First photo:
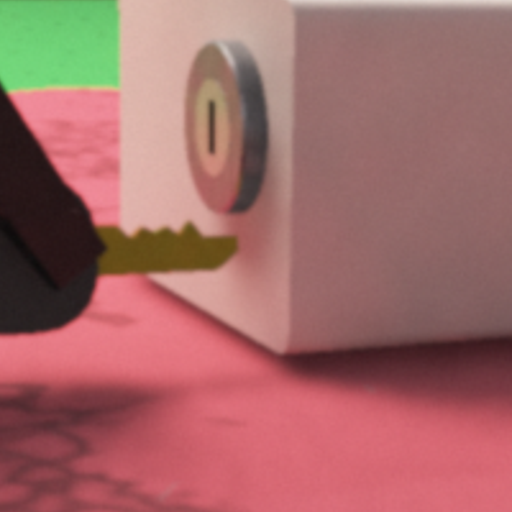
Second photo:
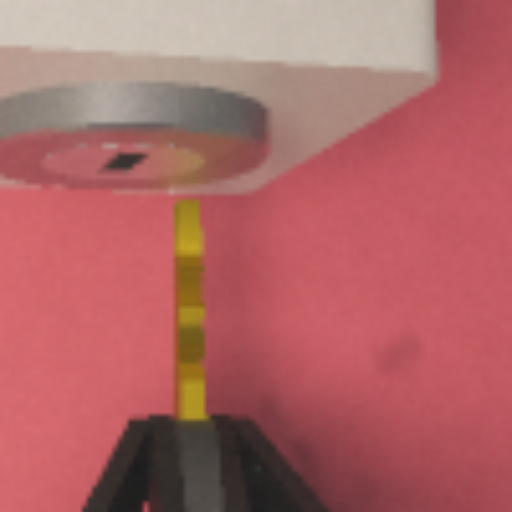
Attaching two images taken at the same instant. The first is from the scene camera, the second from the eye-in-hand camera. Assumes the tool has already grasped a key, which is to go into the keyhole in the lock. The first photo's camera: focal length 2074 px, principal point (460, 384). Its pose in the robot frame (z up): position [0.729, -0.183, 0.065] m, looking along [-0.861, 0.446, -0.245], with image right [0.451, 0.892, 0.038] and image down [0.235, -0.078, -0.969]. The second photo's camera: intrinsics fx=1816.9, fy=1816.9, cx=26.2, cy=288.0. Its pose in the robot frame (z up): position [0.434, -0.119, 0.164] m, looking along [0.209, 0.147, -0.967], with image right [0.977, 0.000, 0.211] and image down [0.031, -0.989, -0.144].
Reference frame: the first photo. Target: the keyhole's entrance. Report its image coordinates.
(212, 127)

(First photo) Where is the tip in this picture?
(235, 243)

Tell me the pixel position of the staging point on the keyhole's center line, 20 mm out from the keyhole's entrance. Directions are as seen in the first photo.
(64, 131)

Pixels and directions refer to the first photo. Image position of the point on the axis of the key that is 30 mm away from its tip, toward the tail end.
(6, 255)

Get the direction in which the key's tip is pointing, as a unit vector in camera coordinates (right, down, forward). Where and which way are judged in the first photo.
[0.89, -0.08, 0.45]

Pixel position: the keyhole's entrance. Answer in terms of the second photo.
(123, 162)

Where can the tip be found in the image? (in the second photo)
(187, 202)

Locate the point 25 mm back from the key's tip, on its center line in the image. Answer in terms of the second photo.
(191, 492)

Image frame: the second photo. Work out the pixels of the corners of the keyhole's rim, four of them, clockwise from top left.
(96, 171), (119, 151), (150, 153), (126, 172)

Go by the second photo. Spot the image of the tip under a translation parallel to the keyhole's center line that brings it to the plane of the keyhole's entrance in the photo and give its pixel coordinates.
(187, 200)

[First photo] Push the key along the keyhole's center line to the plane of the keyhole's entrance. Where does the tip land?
(236, 243)

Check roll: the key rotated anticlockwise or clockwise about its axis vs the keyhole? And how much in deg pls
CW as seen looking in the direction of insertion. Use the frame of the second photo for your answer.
anticlockwise, 12°

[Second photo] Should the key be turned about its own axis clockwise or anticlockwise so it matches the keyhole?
clockwise

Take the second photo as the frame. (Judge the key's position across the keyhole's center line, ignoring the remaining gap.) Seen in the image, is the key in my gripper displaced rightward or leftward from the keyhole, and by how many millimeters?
Rightward, 5.3 mm

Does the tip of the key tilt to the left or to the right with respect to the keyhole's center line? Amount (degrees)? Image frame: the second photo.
0°

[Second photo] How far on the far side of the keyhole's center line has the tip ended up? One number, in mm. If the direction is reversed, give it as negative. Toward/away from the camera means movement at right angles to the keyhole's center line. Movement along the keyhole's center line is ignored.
15.9

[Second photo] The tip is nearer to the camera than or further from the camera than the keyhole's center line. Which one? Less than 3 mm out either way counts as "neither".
further

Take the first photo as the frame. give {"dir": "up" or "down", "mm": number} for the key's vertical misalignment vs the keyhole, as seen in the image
{"dir": "down", "mm": 15.2}

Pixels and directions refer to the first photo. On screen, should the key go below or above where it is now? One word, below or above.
above
